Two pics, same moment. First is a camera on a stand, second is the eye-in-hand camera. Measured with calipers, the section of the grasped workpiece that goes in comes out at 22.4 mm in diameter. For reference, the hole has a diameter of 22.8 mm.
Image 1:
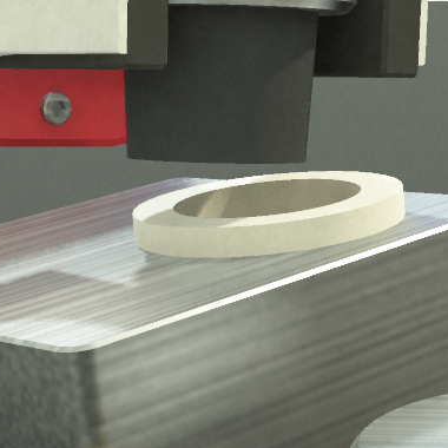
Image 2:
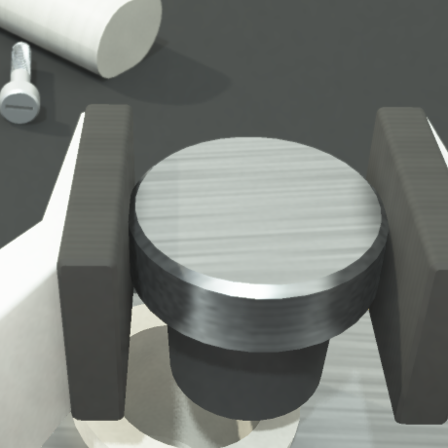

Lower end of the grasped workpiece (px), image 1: [216, 159]
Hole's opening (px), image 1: [266, 197]
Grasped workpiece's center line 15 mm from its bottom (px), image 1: [219, 28]
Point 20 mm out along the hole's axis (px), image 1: [250, 29]
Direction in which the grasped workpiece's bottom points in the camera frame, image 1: [-0.02, 0.98, 0.19]
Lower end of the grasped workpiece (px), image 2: [245, 360]
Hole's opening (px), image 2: [187, 382]
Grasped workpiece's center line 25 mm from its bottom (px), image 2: [256, 217]
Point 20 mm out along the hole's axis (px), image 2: [216, 277]
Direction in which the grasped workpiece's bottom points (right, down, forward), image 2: [0.00, 0.81, 0.59]
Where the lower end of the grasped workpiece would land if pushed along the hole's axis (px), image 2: [236, 388]
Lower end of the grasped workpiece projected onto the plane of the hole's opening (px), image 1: [221, 209]
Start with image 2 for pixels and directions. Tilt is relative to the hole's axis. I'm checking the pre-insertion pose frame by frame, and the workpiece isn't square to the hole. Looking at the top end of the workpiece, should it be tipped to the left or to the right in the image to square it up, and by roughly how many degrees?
To the right, about 9.7°
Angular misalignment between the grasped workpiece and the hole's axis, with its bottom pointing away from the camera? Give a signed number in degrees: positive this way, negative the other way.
3.1
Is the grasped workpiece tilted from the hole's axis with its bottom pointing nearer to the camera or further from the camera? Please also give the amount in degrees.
Further, 3.1°
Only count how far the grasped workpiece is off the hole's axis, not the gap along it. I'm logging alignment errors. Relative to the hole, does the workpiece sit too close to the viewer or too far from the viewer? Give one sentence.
It sits too far from the viewer.
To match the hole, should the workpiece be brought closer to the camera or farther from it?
Closer
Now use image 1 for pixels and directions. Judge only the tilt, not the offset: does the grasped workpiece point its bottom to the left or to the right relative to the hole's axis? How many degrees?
Left, 7.6°
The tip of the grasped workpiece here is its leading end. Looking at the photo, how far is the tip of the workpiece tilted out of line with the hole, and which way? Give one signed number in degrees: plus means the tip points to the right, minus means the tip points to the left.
-7.6°
